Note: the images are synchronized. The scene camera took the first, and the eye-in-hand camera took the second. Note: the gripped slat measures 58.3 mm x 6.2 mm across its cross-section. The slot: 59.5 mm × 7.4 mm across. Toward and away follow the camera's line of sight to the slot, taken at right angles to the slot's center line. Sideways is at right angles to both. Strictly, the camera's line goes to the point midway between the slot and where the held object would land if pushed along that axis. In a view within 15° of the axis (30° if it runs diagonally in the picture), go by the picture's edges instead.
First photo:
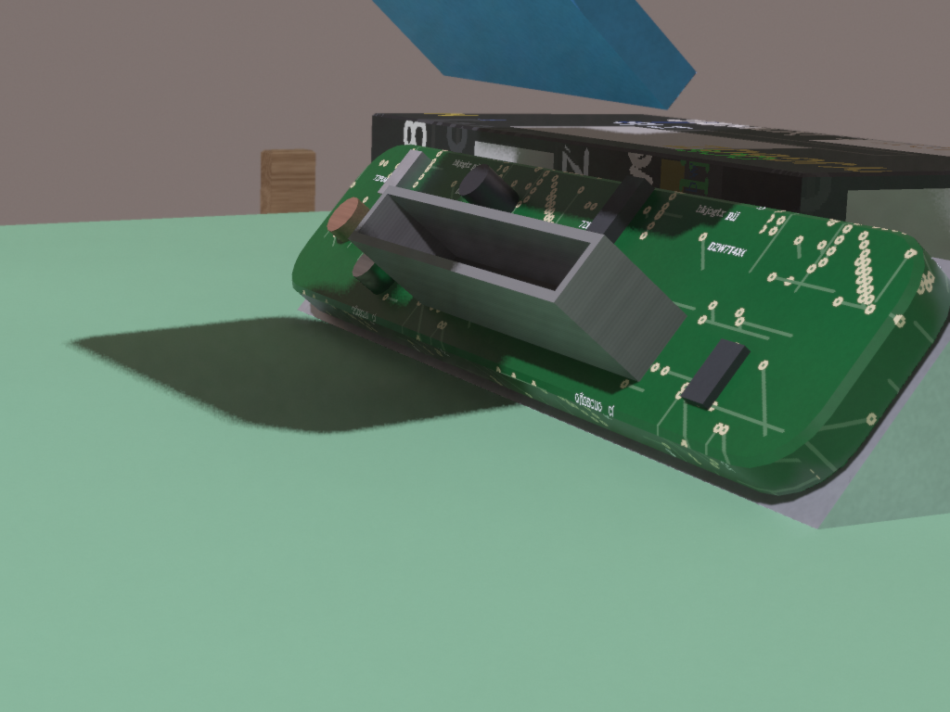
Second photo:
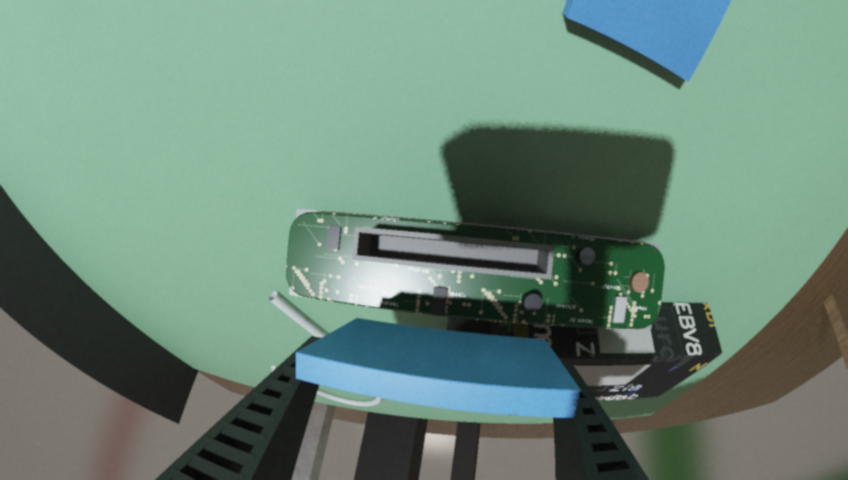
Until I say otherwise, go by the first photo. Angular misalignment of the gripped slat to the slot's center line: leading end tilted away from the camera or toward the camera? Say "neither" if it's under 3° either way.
neither
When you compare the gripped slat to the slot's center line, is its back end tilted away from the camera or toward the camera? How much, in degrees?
2° toward
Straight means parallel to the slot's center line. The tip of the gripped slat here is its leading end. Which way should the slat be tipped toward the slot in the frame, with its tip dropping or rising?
rising
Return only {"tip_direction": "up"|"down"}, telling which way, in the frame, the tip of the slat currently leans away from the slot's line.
{"tip_direction": "down"}
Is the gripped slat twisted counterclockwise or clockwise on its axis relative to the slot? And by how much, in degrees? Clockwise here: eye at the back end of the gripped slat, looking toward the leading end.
0°
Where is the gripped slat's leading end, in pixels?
(558, 74)
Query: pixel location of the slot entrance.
(462, 237)
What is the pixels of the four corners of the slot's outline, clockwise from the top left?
(387, 193), (590, 242), (554, 291), (357, 232)
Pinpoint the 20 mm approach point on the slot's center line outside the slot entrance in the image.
(358, 142)
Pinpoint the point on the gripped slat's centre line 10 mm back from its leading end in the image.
(513, 25)
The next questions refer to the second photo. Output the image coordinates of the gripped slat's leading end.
(448, 340)
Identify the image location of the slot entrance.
(452, 253)
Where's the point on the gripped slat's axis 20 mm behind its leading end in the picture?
(441, 361)
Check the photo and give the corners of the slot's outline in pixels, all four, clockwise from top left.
(358, 232), (549, 250), (546, 274), (356, 255)
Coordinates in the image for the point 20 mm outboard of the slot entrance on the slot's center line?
(450, 253)
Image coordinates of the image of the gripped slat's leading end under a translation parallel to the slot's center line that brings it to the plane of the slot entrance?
(448, 338)
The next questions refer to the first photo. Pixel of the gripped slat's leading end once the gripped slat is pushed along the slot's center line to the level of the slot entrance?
(570, 86)
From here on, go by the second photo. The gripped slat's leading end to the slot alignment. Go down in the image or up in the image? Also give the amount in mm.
26 mm up
